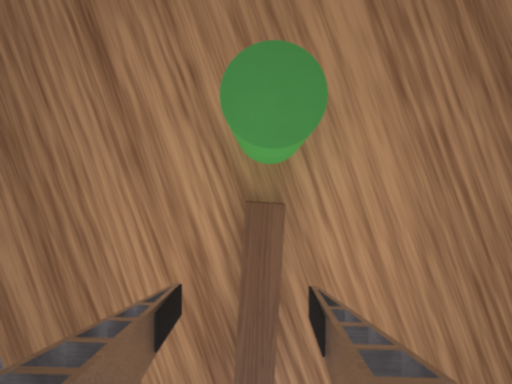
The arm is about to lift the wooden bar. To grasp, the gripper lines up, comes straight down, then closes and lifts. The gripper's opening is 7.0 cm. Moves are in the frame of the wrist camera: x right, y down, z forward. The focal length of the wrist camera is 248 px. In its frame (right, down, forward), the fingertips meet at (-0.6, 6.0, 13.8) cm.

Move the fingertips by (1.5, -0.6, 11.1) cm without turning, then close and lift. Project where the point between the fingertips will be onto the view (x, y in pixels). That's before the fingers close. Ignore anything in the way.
(264, 245)

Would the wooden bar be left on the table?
No

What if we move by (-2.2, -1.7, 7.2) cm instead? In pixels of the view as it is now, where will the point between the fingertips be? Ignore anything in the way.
(222, 243)

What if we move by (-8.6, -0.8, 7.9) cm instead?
(149, 251)
